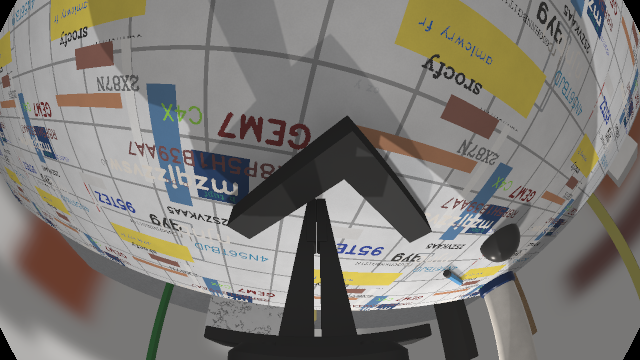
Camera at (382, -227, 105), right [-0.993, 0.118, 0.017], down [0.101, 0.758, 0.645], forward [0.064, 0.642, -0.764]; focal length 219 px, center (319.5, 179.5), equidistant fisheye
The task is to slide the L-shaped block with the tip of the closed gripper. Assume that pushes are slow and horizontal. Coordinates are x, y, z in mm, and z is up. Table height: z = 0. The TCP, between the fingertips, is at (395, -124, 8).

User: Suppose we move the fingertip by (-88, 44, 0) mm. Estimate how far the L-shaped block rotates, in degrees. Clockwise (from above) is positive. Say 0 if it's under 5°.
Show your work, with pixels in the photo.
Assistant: The push goes from (316, 205) to (428, 229).
In the photo, it goes mostly right.
The center of mass is at (340, 194).
The push's line passes below the center of mass.
Pushing right, below the center of mass, turns it counterclockwise.
Answer: -11
